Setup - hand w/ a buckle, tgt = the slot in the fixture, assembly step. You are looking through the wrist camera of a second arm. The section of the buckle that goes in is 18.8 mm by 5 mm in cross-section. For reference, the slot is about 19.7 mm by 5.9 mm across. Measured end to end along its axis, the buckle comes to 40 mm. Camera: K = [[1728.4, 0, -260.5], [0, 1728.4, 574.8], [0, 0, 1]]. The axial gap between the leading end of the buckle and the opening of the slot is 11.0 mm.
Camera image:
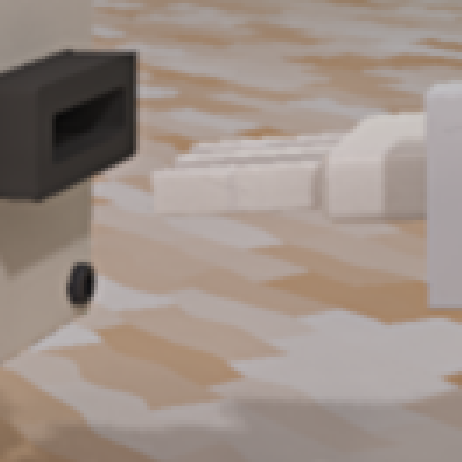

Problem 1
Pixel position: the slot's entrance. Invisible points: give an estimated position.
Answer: (90, 124)
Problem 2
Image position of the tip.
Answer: (175, 180)
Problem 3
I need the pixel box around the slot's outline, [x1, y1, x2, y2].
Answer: [51, 84, 126, 166]
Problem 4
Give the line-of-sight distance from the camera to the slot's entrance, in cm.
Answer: 21.7 cm
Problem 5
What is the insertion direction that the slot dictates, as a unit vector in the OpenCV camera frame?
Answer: [-0.80, -0.19, 0.57]
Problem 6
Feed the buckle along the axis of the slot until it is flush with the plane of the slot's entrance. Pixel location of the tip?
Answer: (89, 174)
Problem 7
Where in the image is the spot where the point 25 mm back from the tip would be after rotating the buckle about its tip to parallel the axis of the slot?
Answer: (392, 193)
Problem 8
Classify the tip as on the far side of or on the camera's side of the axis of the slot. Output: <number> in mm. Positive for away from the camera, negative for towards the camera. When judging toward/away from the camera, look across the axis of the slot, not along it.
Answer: +1.2
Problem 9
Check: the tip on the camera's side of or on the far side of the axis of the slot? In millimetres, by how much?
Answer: far side, 1.2 mm
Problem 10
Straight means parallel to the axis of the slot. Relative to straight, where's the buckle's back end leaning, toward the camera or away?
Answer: It's leaning away from the camera.
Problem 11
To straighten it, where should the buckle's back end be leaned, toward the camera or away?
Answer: It should be leaned toward the camera.
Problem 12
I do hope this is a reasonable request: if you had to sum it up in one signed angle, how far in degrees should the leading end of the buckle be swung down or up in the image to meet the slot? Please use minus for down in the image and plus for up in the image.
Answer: +7°
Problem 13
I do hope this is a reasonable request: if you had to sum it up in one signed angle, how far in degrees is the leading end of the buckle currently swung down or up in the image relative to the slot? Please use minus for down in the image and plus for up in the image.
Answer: -7°
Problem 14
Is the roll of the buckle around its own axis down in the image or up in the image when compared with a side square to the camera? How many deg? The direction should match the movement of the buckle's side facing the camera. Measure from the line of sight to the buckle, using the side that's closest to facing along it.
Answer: down, 11°
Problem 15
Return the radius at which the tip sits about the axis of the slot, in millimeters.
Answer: 6.0 mm
